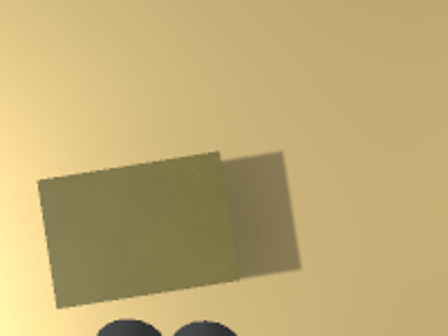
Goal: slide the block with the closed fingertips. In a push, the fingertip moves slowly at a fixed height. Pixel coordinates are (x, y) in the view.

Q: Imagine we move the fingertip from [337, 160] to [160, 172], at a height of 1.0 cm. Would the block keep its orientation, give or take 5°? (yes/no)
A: no
